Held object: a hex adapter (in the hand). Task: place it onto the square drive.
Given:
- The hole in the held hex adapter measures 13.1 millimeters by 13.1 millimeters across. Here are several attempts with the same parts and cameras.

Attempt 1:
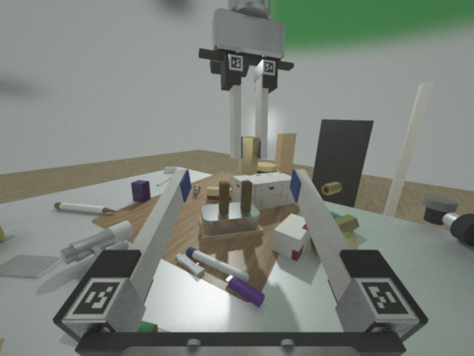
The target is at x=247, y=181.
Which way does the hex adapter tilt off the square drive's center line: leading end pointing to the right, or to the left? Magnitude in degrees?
0 degrees
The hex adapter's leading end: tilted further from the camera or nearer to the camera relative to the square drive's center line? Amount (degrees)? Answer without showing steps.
0 degrees
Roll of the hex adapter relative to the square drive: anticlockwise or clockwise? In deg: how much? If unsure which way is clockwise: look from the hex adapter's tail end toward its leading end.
0 degrees

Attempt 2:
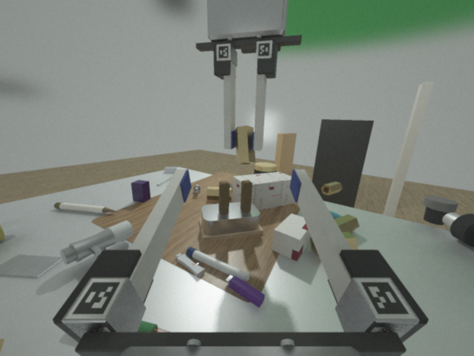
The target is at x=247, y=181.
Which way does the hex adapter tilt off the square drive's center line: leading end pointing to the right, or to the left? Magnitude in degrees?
7 degrees right
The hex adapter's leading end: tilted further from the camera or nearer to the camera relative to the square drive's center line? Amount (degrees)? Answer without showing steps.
20 degrees nearer
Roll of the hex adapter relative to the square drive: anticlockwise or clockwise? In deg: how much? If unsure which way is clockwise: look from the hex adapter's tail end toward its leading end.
2 degrees clockwise

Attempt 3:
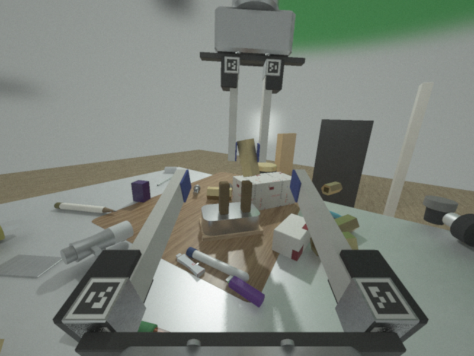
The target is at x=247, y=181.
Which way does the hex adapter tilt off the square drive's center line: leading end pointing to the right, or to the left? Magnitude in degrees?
14 degrees right
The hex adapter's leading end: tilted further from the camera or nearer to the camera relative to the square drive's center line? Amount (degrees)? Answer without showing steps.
6 degrees nearer
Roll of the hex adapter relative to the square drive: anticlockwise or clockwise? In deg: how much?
13 degrees clockwise

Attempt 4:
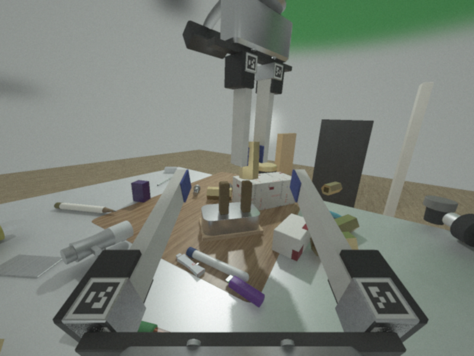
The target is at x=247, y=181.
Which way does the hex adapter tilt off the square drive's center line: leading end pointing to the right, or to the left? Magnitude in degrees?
2 degrees right
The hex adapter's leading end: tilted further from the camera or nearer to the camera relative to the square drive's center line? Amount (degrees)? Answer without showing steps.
8 degrees nearer
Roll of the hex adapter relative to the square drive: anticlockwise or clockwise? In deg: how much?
3 degrees anticlockwise

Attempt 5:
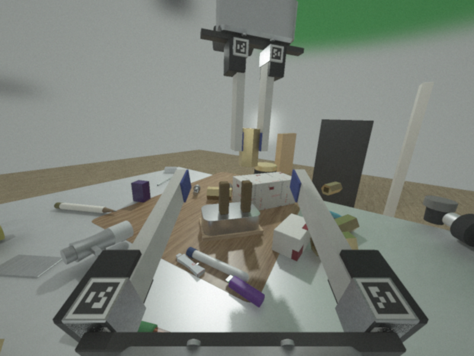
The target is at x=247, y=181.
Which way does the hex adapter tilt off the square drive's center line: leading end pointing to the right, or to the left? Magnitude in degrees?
0 degrees
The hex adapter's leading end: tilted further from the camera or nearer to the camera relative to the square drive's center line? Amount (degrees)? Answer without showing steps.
0 degrees
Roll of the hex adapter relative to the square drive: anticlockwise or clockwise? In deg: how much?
0 degrees

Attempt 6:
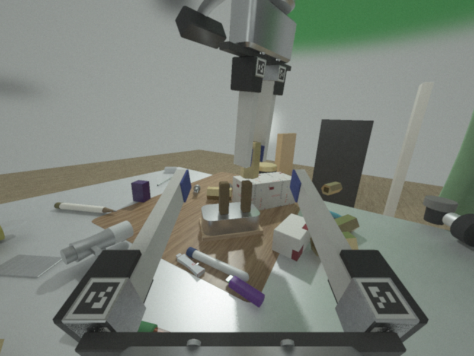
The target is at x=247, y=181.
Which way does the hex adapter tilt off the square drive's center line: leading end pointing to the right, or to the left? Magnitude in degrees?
0 degrees
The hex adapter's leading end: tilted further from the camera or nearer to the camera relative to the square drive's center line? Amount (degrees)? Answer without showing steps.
0 degrees
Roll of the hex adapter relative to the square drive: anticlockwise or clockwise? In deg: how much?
3 degrees anticlockwise

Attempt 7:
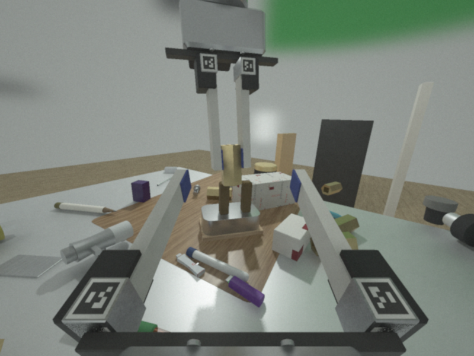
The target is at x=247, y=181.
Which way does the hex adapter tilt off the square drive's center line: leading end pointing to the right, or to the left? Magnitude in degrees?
5 degrees right
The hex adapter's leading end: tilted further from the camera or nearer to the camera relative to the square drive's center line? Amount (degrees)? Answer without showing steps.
4 degrees nearer
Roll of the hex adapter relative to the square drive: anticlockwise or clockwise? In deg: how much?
1 degree anticlockwise

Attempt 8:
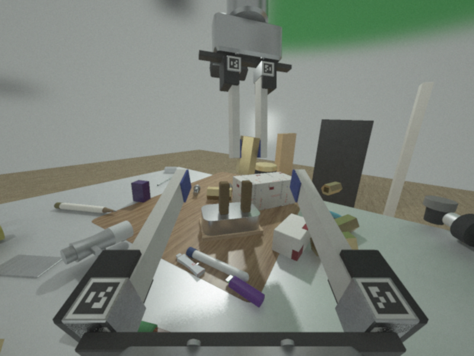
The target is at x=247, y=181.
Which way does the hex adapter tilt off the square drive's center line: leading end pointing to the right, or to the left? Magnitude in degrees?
5 degrees left
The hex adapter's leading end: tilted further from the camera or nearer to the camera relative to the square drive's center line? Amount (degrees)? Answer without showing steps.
2 degrees nearer
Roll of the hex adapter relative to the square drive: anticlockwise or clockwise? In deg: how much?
0 degrees
